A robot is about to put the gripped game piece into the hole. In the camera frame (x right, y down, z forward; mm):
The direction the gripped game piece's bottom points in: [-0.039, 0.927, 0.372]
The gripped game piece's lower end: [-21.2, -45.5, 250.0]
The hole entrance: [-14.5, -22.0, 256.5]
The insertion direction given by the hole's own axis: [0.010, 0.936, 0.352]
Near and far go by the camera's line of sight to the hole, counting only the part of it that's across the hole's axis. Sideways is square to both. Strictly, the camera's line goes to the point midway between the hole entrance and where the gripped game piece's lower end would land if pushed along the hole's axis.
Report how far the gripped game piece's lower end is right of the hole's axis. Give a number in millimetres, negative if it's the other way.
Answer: -6.3

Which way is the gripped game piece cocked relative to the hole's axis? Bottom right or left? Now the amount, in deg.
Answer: 3° left

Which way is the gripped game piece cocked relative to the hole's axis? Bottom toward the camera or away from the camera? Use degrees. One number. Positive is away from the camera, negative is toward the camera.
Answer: +1

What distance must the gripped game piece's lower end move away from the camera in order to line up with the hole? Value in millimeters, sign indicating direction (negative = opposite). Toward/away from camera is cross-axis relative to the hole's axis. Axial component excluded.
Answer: -2.7
